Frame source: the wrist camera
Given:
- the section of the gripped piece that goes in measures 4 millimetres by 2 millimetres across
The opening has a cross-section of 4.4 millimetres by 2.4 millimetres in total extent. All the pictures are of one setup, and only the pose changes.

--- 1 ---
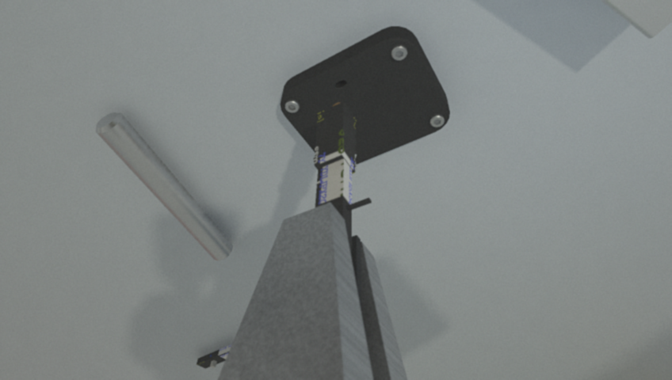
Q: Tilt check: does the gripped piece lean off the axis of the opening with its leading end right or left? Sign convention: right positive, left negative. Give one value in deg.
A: -1
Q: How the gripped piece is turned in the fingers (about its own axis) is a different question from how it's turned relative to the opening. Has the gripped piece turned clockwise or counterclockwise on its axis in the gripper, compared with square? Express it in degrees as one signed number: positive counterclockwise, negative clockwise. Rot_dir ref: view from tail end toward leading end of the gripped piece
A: 0

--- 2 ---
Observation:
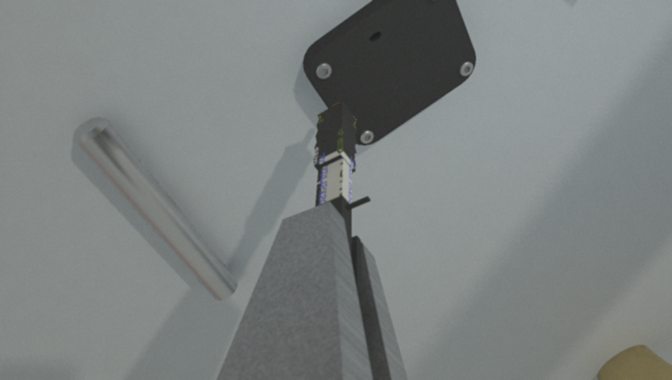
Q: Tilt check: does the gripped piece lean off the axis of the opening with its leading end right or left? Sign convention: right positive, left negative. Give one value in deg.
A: 19
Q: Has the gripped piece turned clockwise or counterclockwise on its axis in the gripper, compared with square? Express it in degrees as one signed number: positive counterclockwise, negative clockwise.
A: 3

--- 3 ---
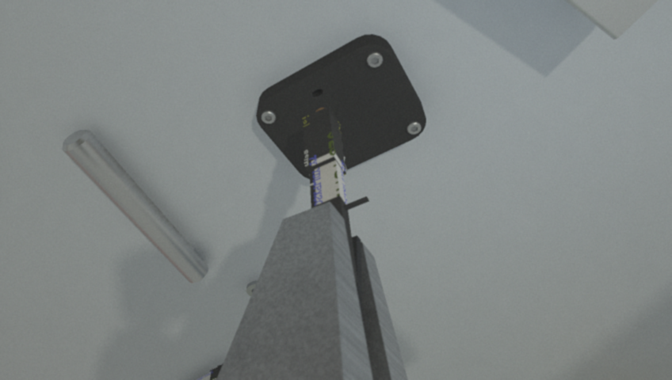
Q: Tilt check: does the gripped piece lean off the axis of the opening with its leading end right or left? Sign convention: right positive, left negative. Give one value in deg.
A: -3
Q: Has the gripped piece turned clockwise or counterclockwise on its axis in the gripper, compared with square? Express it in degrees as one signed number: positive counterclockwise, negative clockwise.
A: -3
